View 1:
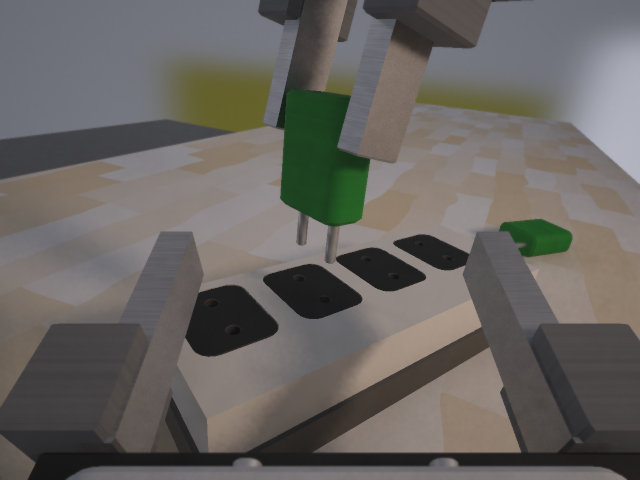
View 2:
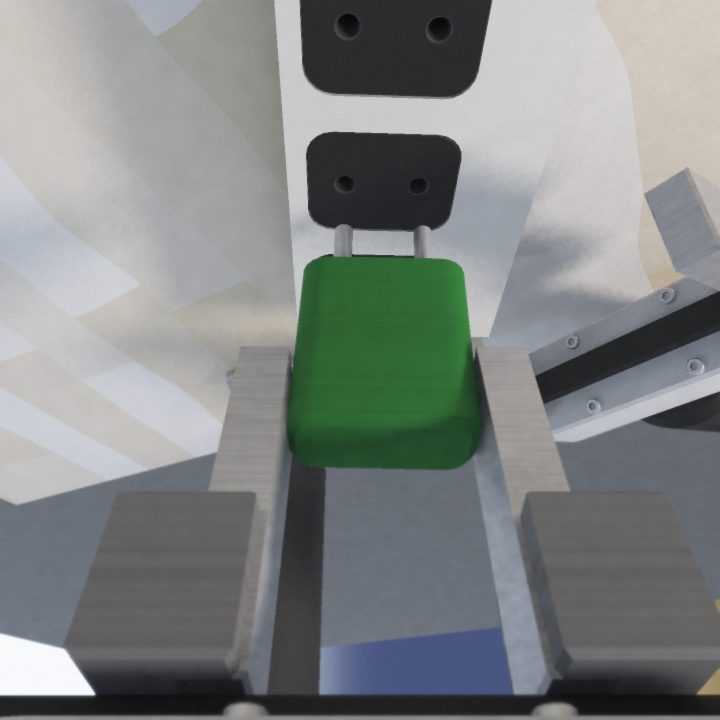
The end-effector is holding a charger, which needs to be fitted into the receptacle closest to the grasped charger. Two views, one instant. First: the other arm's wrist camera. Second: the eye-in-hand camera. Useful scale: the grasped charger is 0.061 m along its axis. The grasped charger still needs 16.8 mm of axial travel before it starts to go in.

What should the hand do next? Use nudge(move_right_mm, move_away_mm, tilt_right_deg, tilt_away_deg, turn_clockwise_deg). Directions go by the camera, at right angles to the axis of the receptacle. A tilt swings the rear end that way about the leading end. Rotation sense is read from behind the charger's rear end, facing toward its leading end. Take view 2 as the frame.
nudge(0.0, 0.0, 1, 2, 2)
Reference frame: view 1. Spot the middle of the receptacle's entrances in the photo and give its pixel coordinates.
(311, 288)
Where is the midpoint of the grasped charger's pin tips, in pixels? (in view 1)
(314, 252)
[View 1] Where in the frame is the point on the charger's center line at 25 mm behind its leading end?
(320, 193)
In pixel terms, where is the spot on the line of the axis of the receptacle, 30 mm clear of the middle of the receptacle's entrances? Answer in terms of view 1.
(317, 222)
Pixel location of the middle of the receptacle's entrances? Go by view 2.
(381, 185)
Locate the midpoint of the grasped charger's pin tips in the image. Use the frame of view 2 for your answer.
(383, 230)
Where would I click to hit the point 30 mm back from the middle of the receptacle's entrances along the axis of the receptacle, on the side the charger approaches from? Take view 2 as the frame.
(384, 269)
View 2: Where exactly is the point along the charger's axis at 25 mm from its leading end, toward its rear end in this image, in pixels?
(383, 306)
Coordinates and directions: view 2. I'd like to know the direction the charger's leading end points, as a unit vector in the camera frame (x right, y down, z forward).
[0.02, -0.79, 0.61]
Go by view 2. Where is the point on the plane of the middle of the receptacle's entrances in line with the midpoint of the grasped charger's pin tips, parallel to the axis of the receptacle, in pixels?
(381, 185)
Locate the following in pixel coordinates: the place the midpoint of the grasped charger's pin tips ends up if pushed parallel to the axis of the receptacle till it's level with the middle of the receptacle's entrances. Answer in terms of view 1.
(311, 288)
